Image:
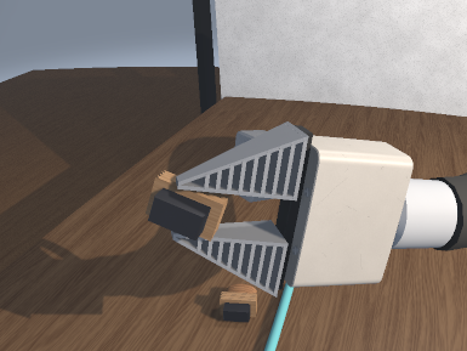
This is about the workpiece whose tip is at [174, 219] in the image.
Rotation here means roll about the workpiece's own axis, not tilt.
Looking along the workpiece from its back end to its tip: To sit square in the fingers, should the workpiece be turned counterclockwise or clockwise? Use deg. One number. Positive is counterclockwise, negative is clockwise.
-11.2

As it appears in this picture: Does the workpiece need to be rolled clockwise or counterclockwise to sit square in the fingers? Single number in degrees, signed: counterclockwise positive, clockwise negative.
11.2

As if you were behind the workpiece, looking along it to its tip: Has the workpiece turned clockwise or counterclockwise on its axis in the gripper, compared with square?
Counterclockwise

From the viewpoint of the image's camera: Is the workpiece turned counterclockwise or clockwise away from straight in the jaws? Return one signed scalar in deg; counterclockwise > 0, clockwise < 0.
-11.2
